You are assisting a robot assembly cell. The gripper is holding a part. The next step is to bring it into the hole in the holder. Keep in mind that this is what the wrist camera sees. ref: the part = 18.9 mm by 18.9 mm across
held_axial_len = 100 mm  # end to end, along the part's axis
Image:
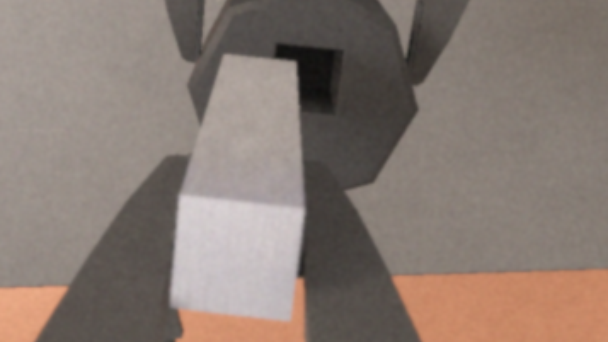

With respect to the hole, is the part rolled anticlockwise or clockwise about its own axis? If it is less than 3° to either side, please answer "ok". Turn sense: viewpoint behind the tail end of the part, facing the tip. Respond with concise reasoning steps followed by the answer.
Across its tip, its midline runs from (220, 88) to (291, 96)
Matched to the hole, that would run from (220, 88) to (291, 96)
So it's rolled about 0°
So: ok
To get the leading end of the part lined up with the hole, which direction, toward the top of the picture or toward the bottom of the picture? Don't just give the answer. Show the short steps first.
Tip at (256, 92), hole at (306, 80)
Gap along the axis ≈ 18.8 mm
Pushed straight in, it lands at (257, 75)
Its miss has a component of 4.1 px toward the top of the picture
Scale that way ≈ 3.41 px/mm
Offset = 4.1 / 3.41 = 1.2 mm
So: down
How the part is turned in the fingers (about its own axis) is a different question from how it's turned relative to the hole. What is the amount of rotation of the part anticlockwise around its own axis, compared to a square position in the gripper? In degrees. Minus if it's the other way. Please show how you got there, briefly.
Across its tip, its midline runs from (220, 88) to (291, 96)
Square in the fingers, that would run from (220, 91) to (291, 94)
So it's rolled about 4° clockwise
So: -4
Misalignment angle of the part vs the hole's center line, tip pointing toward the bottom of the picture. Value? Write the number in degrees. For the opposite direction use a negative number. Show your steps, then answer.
Tip at (256, 92)
50 mm back along its center line: (248, 153)
If it were straight, that would be at (250, 154)
The difference has a component of 0.5 px toward the top of the picture
At about 4.55 px/mm, that's 0.5 / 4.55 = 0.1 mm
Its tail end leans asin(0.1 / 50) = 0° that way
So: 0
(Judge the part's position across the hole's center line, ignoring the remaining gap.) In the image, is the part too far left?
Yes
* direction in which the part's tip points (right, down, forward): [0.04, -0.24, 0.97]
